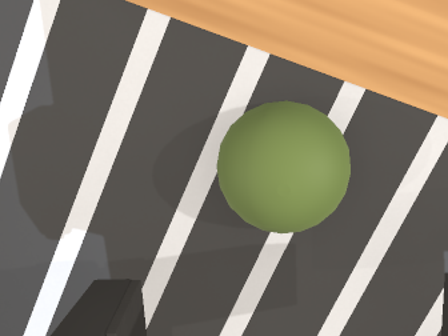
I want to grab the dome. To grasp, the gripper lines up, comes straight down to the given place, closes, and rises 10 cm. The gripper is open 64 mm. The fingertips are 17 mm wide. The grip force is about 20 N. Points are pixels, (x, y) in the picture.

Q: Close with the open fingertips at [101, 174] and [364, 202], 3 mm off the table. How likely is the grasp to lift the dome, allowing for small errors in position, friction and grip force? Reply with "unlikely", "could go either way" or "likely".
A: likely
